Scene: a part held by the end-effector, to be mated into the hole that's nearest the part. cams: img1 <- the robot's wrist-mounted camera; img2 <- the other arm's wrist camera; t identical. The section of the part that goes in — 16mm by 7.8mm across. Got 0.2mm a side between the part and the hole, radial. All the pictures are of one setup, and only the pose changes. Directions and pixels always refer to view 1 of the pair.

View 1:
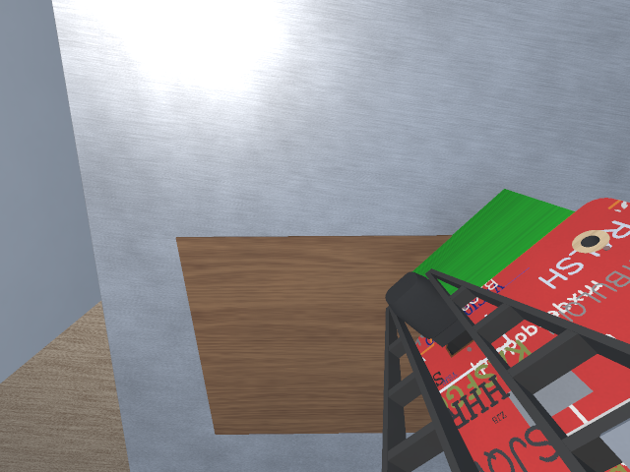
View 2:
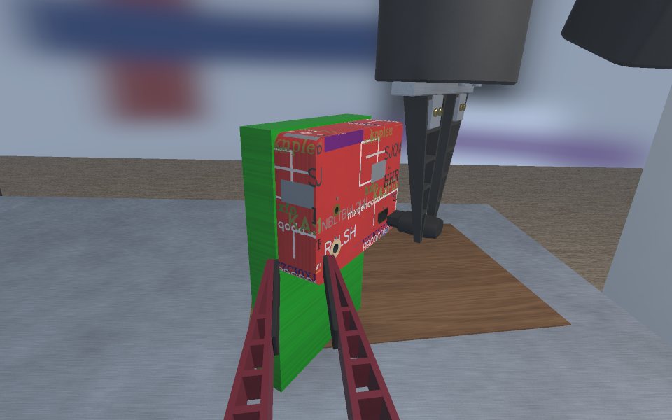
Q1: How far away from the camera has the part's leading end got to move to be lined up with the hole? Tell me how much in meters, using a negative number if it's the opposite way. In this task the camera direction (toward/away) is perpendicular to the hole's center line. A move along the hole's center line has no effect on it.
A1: 0.0000
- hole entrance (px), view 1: [461, 338]
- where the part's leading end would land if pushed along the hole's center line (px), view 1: [461, 338]
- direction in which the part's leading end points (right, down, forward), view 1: [0.75, 0.61, 0.25]
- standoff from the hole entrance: 0.0064 m

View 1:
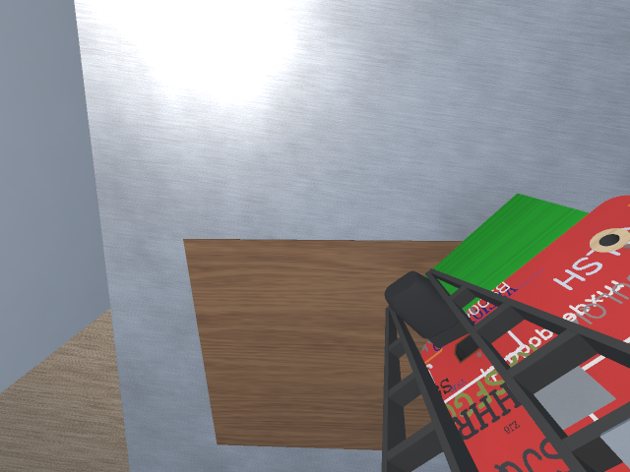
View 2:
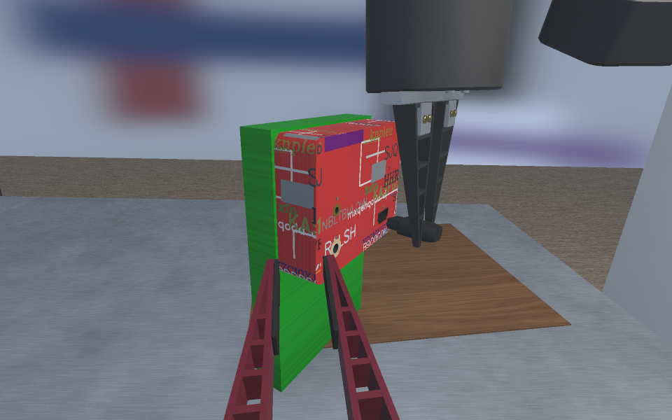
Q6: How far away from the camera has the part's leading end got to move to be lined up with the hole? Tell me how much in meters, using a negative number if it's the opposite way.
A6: -0.0051
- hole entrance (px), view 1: [471, 343]
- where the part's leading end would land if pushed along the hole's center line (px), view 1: [460, 341]
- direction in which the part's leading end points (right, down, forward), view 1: [0.72, 0.66, 0.19]
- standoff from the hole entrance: 0.0055 m

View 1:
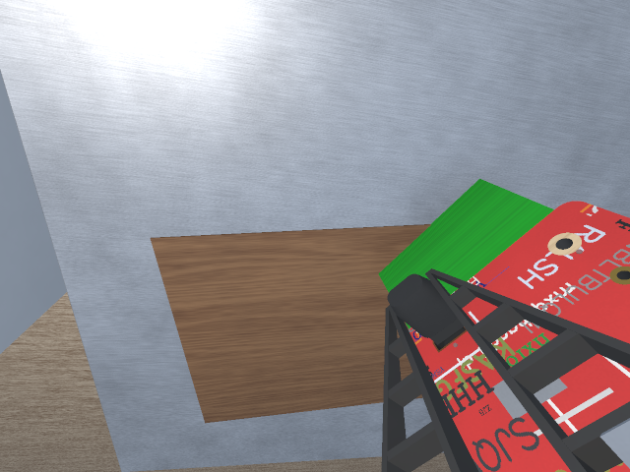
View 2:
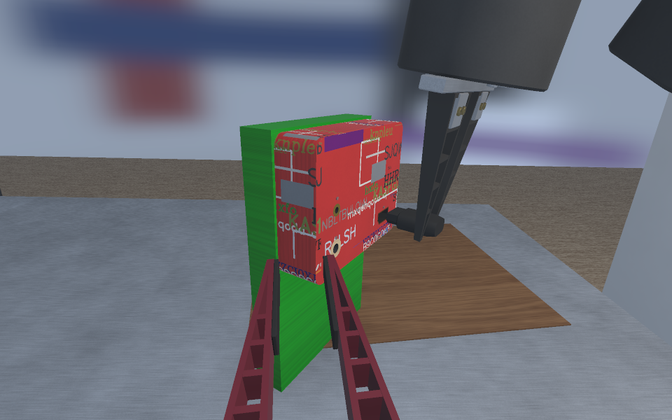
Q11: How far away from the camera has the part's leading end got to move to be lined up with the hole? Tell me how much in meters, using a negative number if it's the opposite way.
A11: 0.0043
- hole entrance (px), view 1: [447, 334]
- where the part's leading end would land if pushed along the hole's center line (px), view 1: [456, 335]
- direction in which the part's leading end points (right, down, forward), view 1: [0.71, 0.59, 0.39]
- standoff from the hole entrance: 0.0077 m

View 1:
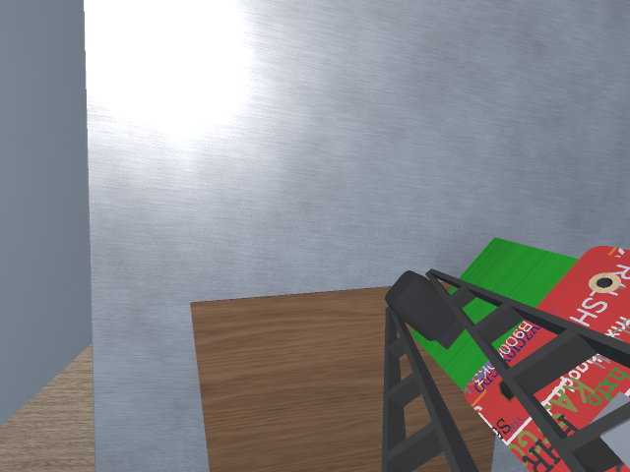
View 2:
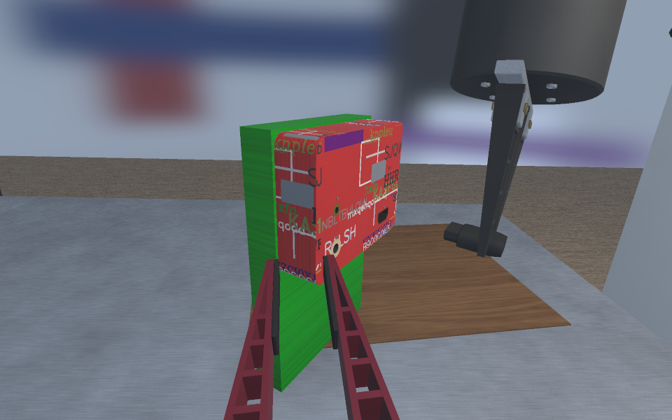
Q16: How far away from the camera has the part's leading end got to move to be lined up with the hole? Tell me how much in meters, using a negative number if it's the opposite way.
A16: -0.0001
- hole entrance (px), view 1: [514, 381]
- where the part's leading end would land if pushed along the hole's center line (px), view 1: [513, 381]
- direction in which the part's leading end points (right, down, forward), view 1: [0.76, 0.62, 0.20]
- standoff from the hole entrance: 0.0463 m
